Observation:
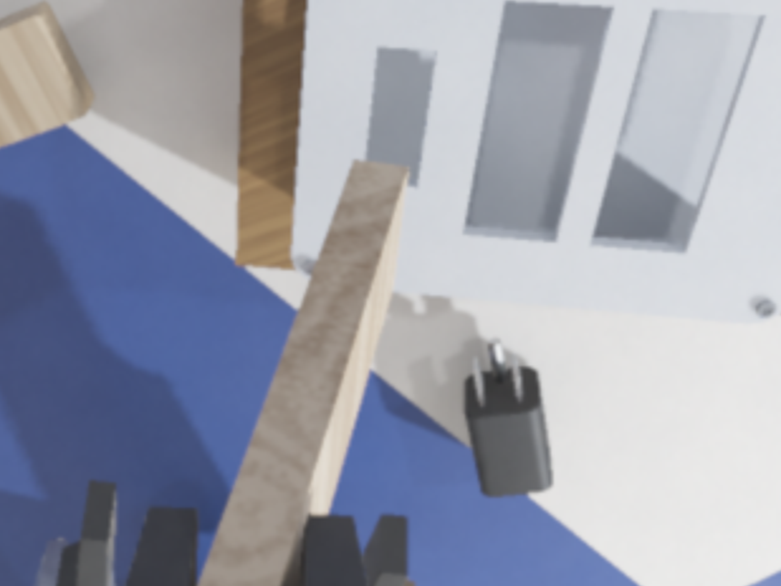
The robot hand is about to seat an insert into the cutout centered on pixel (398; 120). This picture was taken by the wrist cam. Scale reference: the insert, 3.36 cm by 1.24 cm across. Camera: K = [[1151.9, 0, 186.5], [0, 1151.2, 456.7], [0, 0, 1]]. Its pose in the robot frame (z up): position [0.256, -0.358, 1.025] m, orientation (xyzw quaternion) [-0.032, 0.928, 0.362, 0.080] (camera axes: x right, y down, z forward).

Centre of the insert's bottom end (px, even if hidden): (375, 221)
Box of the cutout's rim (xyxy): [362, 46, 437, 187]
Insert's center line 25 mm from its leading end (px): (353, 289)
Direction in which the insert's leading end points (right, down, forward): [0.29, -0.72, 0.62]
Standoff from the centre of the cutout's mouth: 23.2 mm
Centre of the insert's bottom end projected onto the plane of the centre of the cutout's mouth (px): (380, 173)
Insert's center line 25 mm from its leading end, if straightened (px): (369, 281)
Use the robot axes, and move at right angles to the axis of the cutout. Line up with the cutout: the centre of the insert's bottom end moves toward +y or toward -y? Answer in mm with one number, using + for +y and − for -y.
-14.3
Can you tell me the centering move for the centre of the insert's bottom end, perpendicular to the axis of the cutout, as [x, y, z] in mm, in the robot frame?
[-2.5, -14.3, 0.0]
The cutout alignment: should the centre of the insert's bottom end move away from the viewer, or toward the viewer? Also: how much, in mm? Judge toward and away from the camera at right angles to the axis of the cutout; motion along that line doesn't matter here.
14.2 mm toward
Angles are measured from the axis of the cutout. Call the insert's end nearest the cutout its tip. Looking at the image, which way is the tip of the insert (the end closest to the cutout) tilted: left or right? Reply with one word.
right
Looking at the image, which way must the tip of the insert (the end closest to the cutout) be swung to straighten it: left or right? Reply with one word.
left
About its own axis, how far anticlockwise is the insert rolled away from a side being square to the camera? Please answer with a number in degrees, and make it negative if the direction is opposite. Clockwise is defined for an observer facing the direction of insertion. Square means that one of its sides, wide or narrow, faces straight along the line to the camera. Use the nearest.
10
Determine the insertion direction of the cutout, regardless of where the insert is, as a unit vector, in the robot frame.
[0.00, 0.00, -1.00]
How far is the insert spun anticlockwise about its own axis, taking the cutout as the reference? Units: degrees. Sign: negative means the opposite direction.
0
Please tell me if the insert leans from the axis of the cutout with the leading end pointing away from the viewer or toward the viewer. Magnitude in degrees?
6° toward
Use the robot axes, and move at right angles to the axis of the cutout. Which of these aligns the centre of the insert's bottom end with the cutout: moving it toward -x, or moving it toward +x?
-x
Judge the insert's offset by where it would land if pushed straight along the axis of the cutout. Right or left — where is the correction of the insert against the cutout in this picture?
Right
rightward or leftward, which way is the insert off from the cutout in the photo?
leftward
